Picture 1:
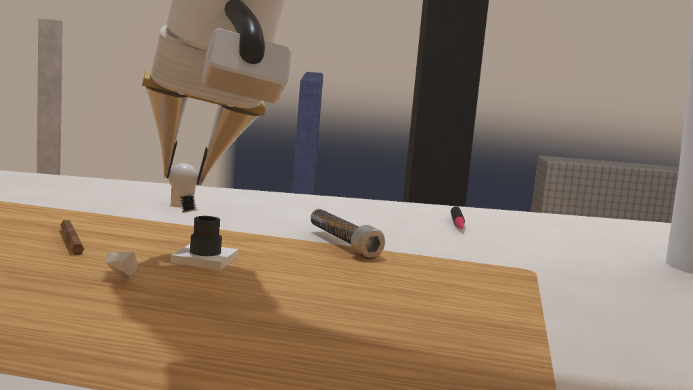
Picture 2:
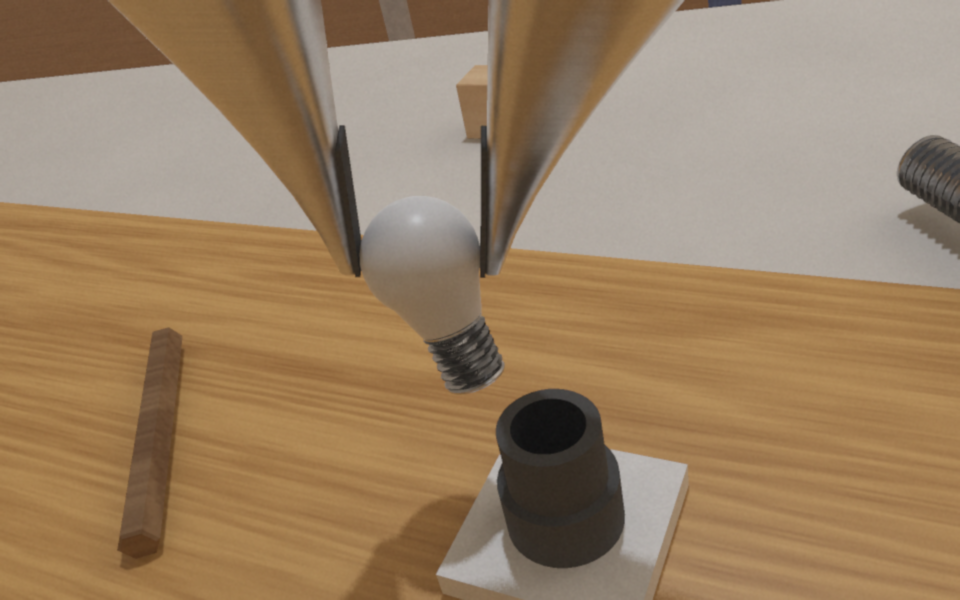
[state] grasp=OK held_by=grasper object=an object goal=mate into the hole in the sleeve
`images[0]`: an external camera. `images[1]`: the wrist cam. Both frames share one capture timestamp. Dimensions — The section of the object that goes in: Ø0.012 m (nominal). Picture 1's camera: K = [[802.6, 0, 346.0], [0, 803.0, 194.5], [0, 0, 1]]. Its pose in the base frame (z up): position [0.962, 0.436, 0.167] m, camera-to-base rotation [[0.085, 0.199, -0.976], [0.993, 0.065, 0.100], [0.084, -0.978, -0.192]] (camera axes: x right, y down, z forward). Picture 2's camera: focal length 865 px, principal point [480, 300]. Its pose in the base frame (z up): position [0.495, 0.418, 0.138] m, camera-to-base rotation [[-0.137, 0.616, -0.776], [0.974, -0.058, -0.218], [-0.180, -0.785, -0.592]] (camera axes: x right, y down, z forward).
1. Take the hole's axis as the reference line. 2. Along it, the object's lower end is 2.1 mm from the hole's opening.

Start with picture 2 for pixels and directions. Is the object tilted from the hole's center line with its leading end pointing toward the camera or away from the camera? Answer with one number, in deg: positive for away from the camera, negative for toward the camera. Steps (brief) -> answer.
If it were straight, the object would be seen about 49° from end-on
It's seen about 67° from end-on
Its tail end leans 67 - 49 = 18° away from the camera, so its leading end points toward the camera
Answer: -18
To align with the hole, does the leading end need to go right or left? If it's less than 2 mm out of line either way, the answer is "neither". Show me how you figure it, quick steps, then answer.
Leading end at [476, 378], hole at [547, 425]
Gap along the axis ≈ 2.1 mm
Pushed straight in, it lands at [478, 386]
Its miss has a component of 58.9 px left
Scale that way ≈ 5.6 px/mm
Offset = 58.9 / 5.6 = 10.5 mm
Answer: Right
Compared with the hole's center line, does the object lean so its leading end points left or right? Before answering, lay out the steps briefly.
Leading end at [476, 378]
30 mm back along its center line: [409, 232]
If it were straight, that would be at [443, 243]
The difference has a component of 33.4 px left
At about 5.96 px/mm, that's 33.4 / 5.96 = 5.6 mm
Its tail end leans asin(5.6 / 30) = 11° that way, so its leading end points right
Answer: Right
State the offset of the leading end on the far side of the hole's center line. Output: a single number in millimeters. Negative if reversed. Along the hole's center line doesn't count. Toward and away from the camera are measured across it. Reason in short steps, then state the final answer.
Picture 2: leading end at [476, 378], hole at [547, 425]
Picture 1: leading end at [189, 211], hole at [207, 218]
Let g be the gap along the axis, d the offset away from picture 2's camera, and s the offset to the right in picture 2
s ≈ -10.5 mm
In picture 2 it looks 10.8 mm out along the axis: 0.7 g + 0.71 d + 0.04 s = 10.8
In picture 1 it looks 4.6 mm out along the axis: 0.97 g + 0.23 d + 0.04 s = 4.6
Solving: g = 1.9 mm, d = 14.0 mm
Answer: 14.0
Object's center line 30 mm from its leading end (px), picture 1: [181, 171]
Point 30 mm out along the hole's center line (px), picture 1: [209, 177]
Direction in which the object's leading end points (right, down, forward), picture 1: [0.20, 0.98, -0.03]
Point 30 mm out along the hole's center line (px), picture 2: [521, 287]
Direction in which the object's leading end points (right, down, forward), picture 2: [0.39, 0.87, 0.31]
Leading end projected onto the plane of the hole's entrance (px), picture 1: [189, 214]
